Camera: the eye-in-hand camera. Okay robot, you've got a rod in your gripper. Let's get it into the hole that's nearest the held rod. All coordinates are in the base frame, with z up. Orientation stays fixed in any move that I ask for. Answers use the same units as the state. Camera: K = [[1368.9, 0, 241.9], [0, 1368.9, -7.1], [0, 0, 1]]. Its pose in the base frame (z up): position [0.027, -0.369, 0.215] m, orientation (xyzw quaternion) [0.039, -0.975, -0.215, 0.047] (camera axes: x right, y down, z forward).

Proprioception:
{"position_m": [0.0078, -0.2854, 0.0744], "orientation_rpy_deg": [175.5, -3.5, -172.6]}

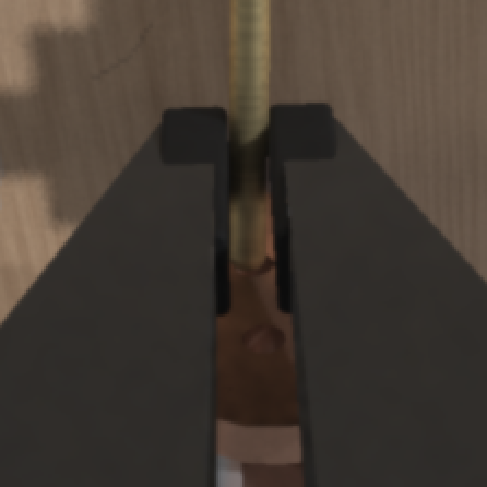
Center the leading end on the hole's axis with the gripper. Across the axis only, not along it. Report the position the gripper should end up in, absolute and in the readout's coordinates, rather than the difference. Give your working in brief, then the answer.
Now at [0.0078, -0.2854, 0.0744]
Move by [-0.0009, -0.0001, -0.0014]
x: 0.0078 - 0.0009 = 0.0069
y: -0.2854 - 0.0001 = -0.2855
z: 0.0744 - 0.0014 = 0.0730
Answer: [0.0069, -0.2855, 0.0730]

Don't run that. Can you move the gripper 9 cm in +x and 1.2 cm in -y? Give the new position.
[0.0978, -0.2974, 0.0744]
